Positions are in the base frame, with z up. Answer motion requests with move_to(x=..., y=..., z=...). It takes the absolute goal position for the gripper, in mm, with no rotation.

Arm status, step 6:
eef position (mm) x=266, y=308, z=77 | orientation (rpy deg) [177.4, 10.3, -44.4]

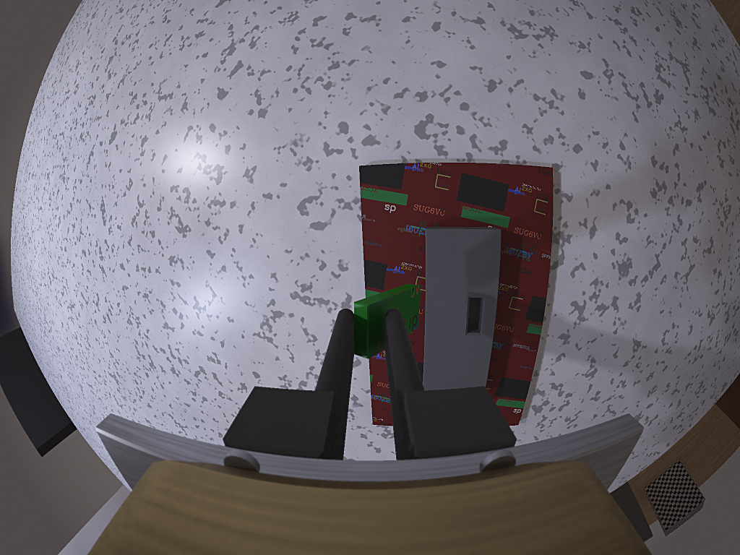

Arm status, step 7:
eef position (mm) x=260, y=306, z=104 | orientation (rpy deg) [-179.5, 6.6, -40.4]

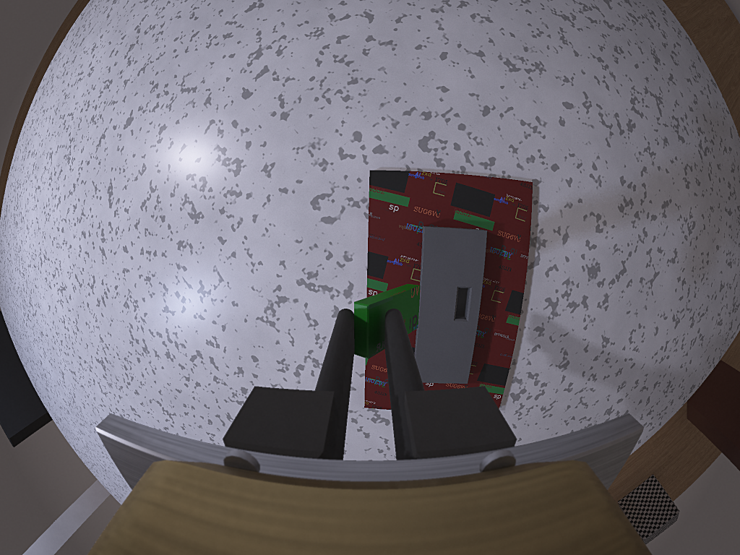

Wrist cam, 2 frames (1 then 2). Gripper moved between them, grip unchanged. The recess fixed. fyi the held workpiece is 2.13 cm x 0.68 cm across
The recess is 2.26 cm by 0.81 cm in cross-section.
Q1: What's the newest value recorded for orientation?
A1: [-179.5, 6.6, -40.4]
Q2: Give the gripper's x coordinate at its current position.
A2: 260 mm
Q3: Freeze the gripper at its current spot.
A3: move_to(x=260, y=306, z=104)
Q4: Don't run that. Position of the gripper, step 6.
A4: x=266, y=308, z=77
